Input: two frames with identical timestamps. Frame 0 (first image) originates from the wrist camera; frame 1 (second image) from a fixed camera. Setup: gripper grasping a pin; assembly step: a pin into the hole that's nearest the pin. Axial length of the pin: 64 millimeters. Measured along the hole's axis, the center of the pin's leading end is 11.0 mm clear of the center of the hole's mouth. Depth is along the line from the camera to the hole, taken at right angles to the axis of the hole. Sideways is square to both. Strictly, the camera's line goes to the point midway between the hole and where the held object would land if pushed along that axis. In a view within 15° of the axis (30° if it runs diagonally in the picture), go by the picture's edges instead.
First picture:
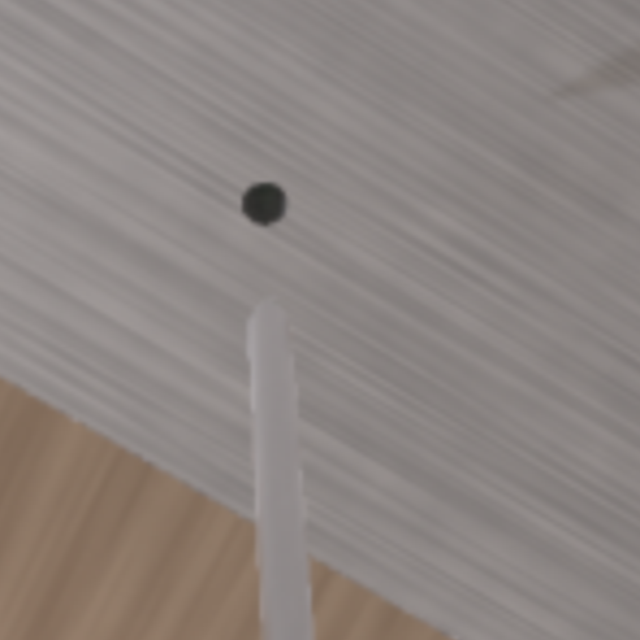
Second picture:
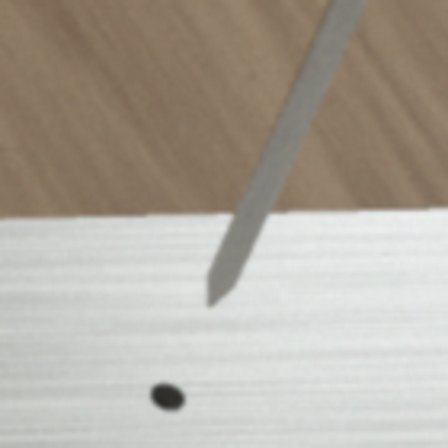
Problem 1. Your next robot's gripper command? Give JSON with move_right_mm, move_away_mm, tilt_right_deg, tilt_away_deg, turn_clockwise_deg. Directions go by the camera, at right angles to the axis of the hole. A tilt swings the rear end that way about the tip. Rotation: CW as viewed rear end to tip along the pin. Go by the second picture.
{"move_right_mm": 0.0, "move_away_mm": -0.1, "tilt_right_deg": 0, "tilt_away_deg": 0, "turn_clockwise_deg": 0}
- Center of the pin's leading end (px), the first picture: (267, 296)
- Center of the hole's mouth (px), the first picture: (264, 204)
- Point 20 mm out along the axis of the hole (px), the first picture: (274, 384)
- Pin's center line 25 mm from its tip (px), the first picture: (284, 575)
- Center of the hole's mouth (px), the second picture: (167, 397)
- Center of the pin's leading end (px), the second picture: (209, 307)
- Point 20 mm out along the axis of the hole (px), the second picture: (244, 227)
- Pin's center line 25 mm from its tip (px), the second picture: (317, 68)
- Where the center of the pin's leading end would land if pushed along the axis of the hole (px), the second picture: (168, 396)
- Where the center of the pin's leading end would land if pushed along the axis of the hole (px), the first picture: (262, 203)
